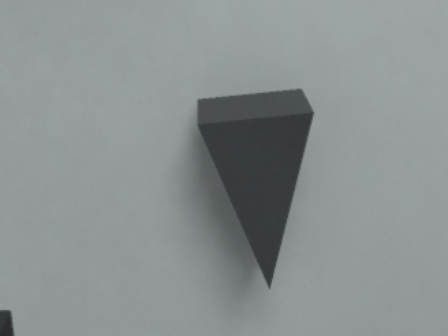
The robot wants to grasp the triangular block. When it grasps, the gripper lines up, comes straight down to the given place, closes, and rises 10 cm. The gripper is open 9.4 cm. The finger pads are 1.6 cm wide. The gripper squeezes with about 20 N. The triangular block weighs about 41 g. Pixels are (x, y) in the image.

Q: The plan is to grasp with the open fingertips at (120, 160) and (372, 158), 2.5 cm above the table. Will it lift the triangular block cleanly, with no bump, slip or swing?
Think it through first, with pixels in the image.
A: Way in: clear.
The fingers overlap it by 0.5 cm from their tips.
Width at the pads: 3.5 cm
Once gripped, the pads press on it about 15° from head-on.
Weight: about 41 g
Center of mass: (257, 163), 0.6 cm horizontally from the middle of where it's gripped
The pads can hold that.
Answer: Yes
